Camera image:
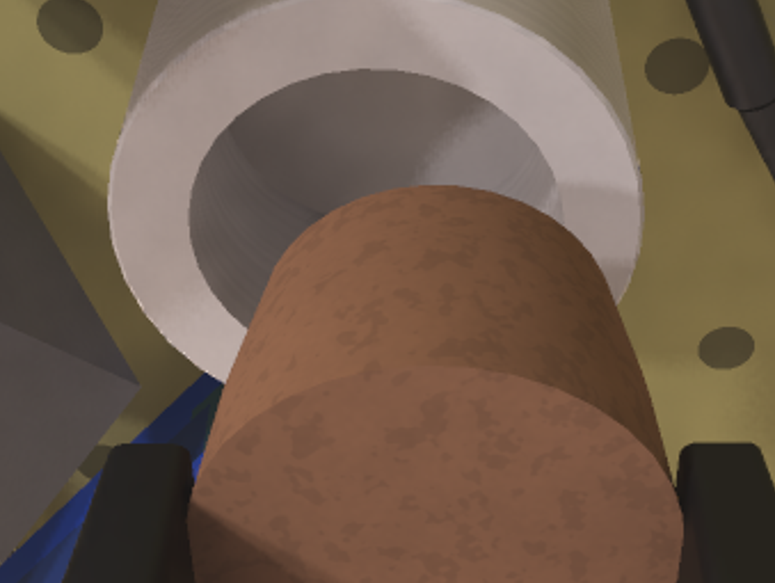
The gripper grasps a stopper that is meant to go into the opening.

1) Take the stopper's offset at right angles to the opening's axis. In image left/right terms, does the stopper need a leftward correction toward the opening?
Yes
